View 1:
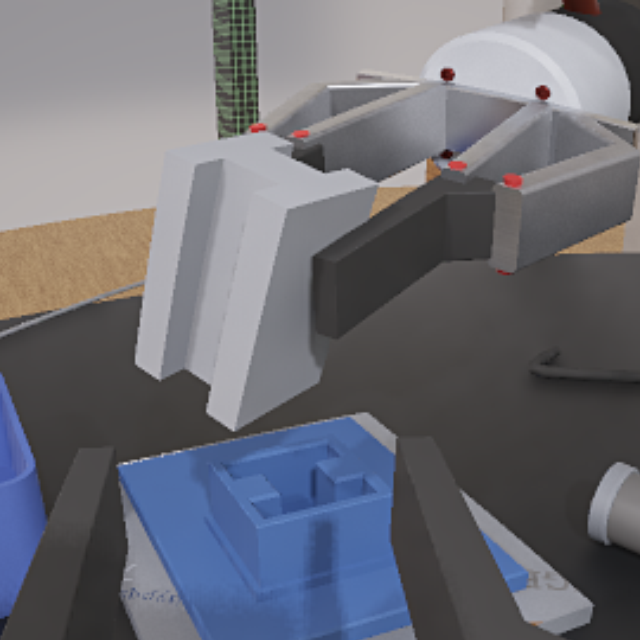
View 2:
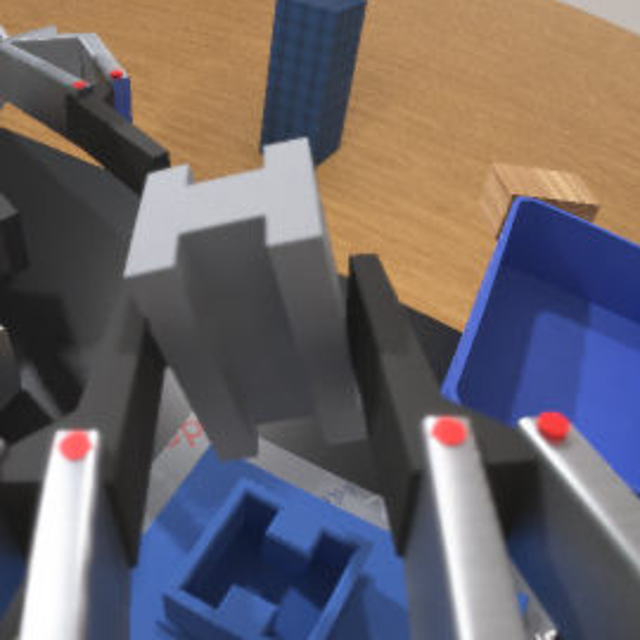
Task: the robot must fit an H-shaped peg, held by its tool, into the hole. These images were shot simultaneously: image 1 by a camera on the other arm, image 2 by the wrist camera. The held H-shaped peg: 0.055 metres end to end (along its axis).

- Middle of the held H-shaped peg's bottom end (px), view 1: (228,372)
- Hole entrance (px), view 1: (299,475)
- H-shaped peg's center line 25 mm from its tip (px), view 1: (247,284)
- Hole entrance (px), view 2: (272,569)
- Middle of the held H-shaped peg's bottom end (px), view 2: (288,393)
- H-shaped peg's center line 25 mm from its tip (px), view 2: (263,318)
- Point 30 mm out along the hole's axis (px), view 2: (285,517)
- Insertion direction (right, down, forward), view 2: [-0.11, 0.66, 0.74]
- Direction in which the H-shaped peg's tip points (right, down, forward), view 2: [0.22, 0.66, 0.72]
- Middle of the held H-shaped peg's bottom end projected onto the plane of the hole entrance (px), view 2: (271,482)
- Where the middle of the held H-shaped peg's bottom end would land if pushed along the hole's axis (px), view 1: (237,514)
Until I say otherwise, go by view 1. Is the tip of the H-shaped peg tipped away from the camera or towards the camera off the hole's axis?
Away
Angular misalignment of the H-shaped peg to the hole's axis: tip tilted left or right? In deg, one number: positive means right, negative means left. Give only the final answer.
-13
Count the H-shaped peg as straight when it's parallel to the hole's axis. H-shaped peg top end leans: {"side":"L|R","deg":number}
{"side":"R","deg":13}
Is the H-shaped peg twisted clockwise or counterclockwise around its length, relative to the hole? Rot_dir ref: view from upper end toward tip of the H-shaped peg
Counterclockwise
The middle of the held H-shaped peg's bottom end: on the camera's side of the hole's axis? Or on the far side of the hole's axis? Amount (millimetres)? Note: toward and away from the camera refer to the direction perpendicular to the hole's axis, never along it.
20.1 mm to the camera's side
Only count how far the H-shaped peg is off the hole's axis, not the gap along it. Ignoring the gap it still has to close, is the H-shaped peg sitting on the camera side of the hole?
Yes
